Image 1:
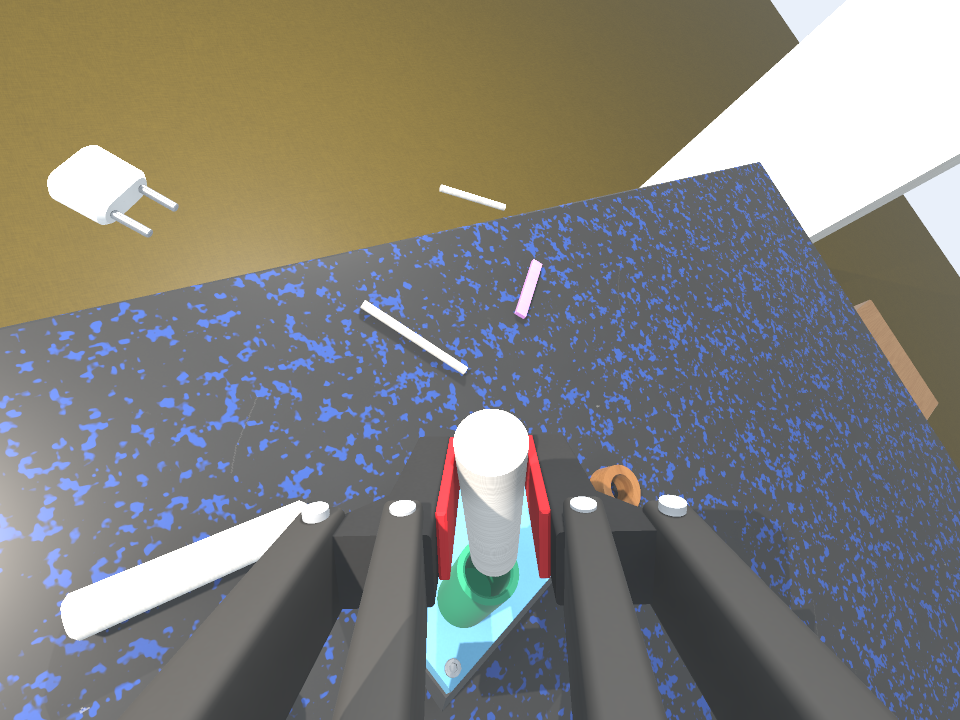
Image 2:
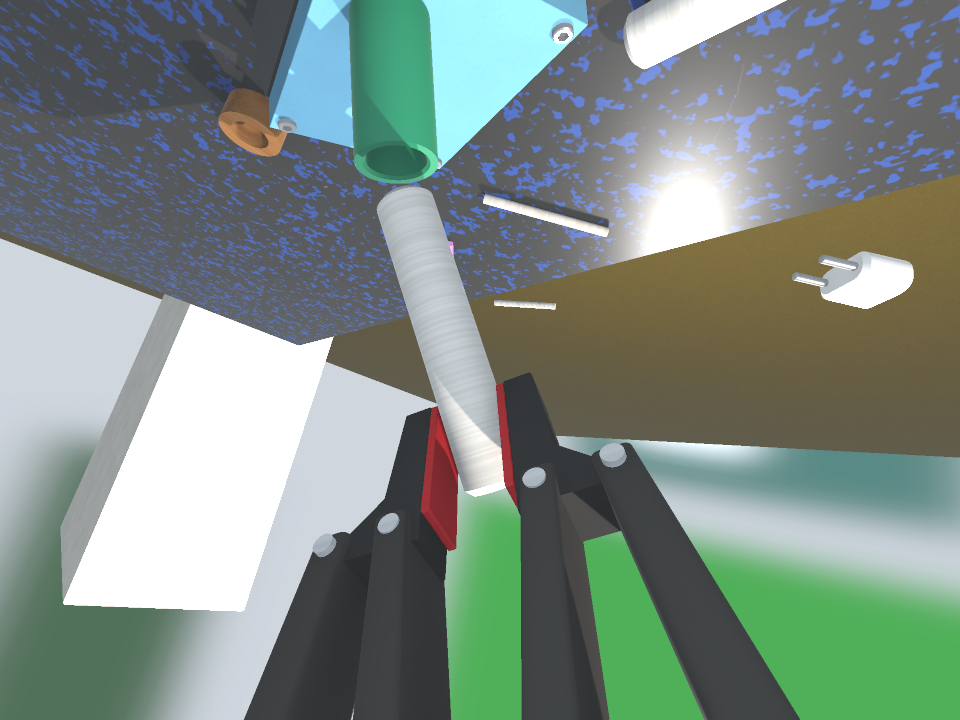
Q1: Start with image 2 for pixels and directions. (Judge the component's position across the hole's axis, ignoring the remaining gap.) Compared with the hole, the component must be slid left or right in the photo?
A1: Left

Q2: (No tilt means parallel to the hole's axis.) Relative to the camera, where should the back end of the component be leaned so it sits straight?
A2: Away from the camera

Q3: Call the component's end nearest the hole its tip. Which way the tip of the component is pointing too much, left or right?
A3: It points too much to the left.

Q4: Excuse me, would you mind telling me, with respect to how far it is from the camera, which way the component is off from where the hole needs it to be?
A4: Too far from the camera

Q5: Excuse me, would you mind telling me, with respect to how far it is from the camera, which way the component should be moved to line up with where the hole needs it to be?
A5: Nearer the camera
